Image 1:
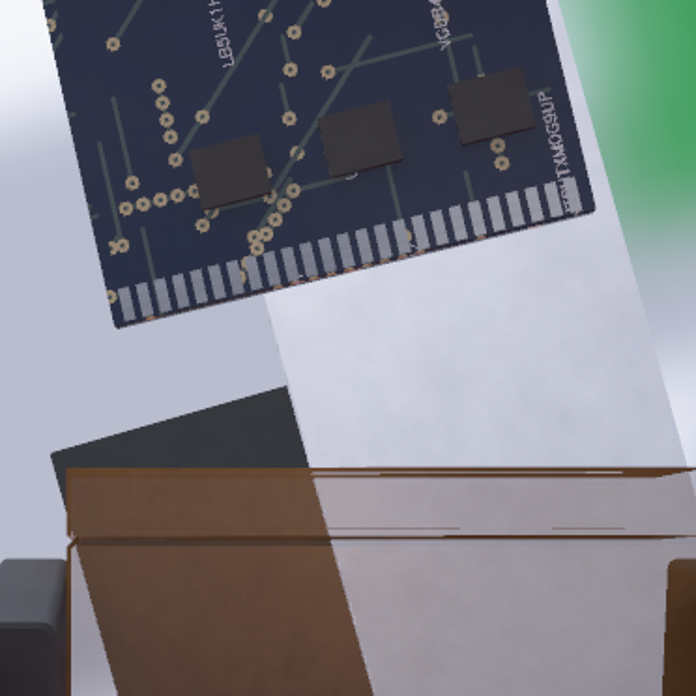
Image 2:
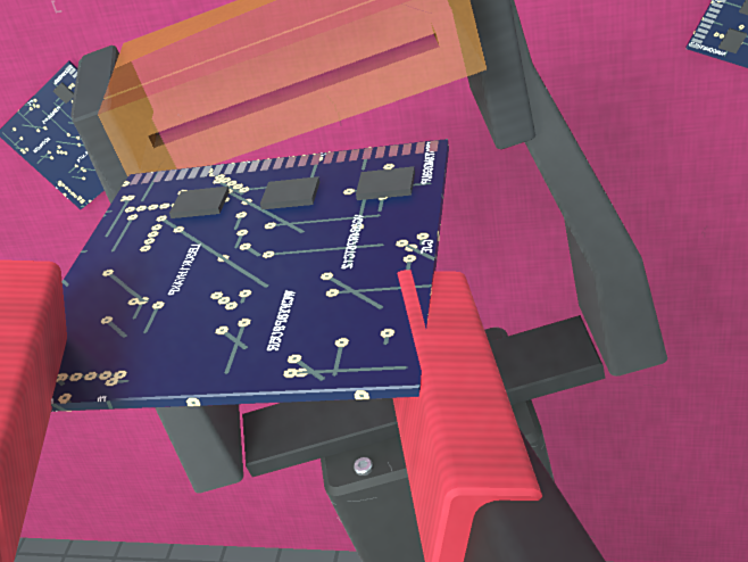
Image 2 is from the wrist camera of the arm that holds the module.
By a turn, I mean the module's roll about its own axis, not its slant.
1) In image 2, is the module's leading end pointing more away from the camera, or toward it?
away
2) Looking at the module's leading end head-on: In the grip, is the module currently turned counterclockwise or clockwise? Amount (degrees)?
clockwise, 15.2 degrees
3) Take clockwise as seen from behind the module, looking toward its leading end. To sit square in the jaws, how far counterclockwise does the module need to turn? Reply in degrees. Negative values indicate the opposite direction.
-15.2
